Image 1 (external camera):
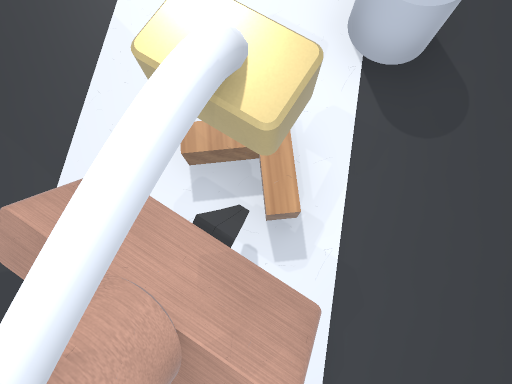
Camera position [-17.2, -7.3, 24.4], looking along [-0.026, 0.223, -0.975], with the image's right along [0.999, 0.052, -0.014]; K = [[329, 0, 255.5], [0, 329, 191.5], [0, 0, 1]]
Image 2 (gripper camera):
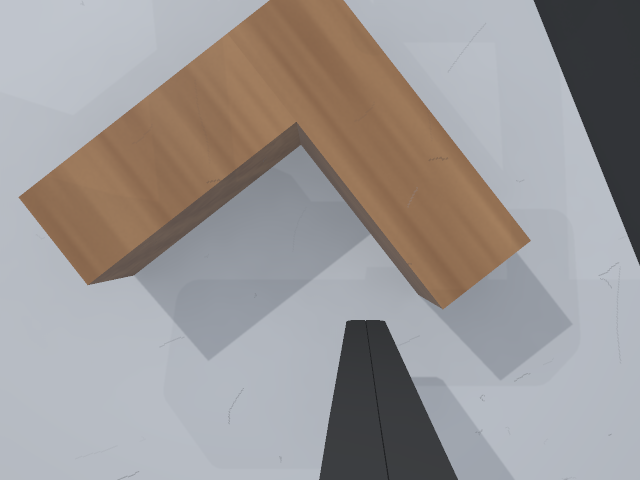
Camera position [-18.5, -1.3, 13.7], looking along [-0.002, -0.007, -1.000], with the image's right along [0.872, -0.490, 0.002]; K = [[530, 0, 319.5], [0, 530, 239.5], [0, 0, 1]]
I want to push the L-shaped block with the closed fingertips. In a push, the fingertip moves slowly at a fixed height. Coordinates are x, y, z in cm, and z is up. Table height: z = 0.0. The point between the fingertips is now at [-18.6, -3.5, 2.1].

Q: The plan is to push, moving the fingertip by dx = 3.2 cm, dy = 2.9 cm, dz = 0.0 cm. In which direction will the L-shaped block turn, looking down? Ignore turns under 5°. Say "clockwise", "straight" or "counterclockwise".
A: counterclockwise

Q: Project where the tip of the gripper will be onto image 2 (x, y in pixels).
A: [426, 138]

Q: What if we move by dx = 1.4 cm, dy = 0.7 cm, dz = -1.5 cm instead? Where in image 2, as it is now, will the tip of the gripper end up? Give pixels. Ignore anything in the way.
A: [396, 265]
